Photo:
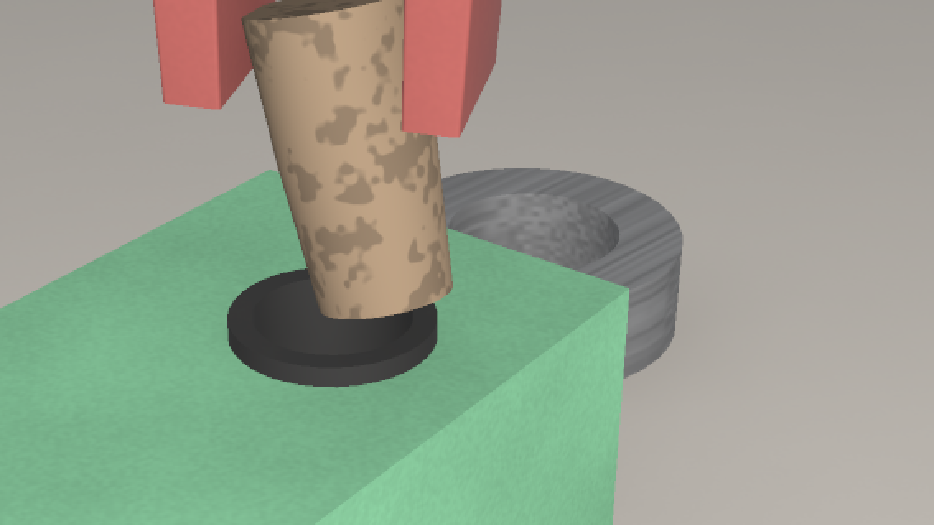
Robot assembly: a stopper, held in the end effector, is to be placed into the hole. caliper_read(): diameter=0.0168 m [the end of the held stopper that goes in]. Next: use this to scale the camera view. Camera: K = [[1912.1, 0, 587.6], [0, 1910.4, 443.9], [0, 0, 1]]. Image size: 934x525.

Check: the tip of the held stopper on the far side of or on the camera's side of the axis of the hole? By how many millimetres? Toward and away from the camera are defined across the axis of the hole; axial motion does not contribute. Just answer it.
Camera's side, 3.6 mm
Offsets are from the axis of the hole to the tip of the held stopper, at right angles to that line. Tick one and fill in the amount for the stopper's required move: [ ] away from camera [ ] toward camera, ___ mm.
Away from camera, 3.6 mm
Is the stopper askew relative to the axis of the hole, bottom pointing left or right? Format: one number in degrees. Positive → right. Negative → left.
10
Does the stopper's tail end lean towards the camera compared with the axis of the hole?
No
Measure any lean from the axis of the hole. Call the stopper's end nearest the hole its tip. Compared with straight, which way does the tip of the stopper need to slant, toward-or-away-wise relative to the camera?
Away from the camera
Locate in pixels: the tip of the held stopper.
[386, 297]
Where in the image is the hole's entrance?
[333, 314]
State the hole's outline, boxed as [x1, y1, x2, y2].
[251, 277, 413, 355]
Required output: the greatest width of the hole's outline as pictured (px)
162 px
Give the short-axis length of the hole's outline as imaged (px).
78 px
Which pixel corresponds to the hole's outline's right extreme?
[413, 314]
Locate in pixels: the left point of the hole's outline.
[251, 315]
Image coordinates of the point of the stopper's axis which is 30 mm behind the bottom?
[330, 16]
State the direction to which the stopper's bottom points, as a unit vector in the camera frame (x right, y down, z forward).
[0.15, 0.92, 0.36]
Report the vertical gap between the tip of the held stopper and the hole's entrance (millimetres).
4.1 mm
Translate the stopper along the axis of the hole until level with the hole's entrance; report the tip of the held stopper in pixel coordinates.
[386, 330]
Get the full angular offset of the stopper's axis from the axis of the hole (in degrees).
16°
